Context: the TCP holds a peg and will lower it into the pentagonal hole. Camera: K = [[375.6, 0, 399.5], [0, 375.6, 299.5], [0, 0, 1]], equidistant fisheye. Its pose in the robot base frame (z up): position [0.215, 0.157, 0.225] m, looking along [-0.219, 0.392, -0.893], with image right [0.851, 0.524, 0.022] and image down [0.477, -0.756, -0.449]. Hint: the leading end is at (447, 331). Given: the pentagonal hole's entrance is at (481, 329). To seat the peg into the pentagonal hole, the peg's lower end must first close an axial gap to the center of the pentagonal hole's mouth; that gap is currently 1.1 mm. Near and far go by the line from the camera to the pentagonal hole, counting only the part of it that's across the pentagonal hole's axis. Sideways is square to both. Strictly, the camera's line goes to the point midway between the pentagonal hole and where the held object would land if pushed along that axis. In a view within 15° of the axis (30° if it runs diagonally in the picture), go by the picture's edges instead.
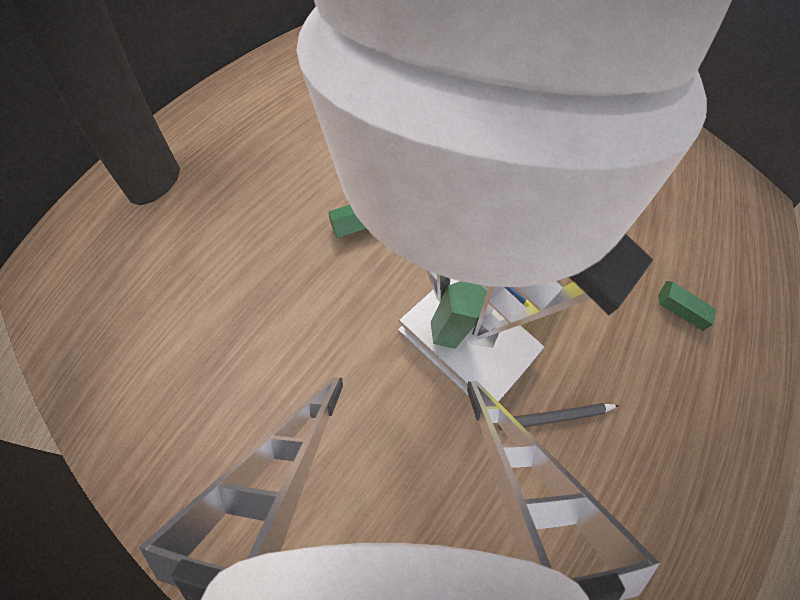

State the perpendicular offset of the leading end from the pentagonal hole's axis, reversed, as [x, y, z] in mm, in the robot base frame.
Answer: [17.5, 13.1, 0.0]
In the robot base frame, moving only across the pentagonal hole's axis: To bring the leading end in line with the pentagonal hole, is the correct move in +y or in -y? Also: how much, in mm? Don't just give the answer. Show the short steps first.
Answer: Move right ≈ 18.4 mm, along [1.00, 0.07, 0.00]
Move away from the camera ≈ 11.8 mm, along [-0.07, 1.00, 0.00]
y: 18.4 × 0.07 + 11.8 × 1.0 = 13.1 mm
So: +y, 13.1 mm
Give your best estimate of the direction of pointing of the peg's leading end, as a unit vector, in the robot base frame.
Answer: [-0.09, 0.02, -1.00]
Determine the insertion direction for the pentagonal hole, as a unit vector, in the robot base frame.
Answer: [0.00, 0.00, -1.00]
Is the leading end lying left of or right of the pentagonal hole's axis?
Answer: left
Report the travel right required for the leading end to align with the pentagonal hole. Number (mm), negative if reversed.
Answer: +18.4
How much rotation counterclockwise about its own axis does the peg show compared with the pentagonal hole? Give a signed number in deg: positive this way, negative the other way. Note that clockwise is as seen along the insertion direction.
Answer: -3
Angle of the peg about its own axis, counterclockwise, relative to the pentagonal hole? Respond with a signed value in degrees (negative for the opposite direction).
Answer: -3
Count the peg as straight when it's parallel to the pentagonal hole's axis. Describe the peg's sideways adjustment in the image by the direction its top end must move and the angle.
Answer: Left, 5°
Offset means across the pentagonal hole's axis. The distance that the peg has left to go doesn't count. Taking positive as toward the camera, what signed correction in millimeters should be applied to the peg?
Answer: -11.8 mm
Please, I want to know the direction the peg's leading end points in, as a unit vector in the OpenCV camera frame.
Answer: [-0.09, 0.39, 0.92]
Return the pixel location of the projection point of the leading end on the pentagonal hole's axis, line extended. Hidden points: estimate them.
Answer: (482, 328)
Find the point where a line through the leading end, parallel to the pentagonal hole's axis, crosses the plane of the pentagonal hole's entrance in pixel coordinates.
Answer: (446, 332)
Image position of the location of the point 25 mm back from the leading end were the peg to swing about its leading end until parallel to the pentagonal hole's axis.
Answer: (453, 314)
